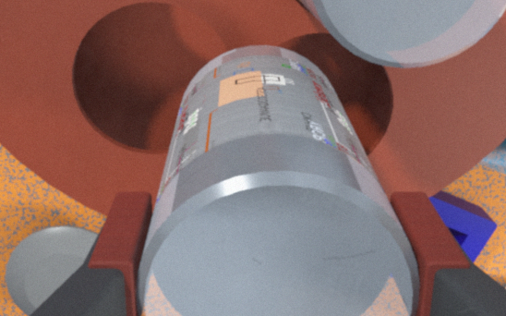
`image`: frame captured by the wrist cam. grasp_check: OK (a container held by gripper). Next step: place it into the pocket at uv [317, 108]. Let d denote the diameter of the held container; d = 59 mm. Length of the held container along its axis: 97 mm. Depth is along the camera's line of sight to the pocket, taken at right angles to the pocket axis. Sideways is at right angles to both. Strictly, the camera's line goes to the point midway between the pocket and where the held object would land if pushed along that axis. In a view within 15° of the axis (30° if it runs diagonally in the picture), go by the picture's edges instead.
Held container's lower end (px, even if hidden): (259, 121)
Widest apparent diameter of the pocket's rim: 155 px
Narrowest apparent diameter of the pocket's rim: 141 px
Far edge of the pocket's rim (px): (341, 171)
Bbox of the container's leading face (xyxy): [185, 49, 333, 187]
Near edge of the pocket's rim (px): (290, 39)
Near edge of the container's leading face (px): (231, 54)
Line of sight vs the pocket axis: 24.3°
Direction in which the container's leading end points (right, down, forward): [0.00, -0.29, 0.96]
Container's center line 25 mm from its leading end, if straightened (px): (267, 150)
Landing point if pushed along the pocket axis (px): (255, 106)

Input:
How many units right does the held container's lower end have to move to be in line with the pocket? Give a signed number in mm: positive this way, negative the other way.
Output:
+22.3

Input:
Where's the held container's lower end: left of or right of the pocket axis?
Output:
Left

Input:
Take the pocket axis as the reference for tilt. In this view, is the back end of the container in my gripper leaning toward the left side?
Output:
Yes

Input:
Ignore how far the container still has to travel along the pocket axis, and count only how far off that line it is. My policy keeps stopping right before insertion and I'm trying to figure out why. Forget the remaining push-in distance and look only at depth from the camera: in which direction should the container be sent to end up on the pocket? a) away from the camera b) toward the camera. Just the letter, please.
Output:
a

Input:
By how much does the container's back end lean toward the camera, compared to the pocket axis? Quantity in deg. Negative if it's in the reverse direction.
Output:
+1.4

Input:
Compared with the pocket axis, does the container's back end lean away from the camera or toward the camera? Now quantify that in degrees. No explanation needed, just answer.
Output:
Toward, 1.4°
